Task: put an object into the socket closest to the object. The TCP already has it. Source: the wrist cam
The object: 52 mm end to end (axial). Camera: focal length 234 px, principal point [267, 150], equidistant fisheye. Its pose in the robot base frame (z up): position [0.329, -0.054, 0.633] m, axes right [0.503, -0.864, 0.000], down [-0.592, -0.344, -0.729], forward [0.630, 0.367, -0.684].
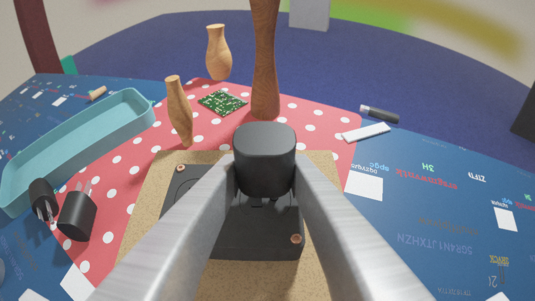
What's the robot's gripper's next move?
It's lined up and straight, so push it straight in.
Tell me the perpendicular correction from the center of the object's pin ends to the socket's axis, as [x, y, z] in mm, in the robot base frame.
[0.0, 0.0, 0.0]
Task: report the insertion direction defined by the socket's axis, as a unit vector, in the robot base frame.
[0.00, 0.00, -1.00]
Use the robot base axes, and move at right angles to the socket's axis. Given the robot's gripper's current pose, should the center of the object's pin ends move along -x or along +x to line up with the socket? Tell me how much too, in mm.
0.0 mm
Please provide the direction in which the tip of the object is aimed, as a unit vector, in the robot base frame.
[0.00, 0.00, -1.00]
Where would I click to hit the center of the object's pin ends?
[265, 197]
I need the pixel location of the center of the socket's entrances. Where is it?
[265, 197]
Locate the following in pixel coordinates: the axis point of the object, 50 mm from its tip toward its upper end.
[264, 139]
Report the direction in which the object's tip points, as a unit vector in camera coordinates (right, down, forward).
[0.00, 0.73, 0.68]
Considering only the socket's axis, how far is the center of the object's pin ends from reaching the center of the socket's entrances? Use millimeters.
0.2 mm
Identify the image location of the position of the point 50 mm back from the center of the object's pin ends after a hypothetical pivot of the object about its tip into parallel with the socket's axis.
[264, 139]
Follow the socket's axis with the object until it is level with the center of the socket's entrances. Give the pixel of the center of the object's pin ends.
[265, 197]
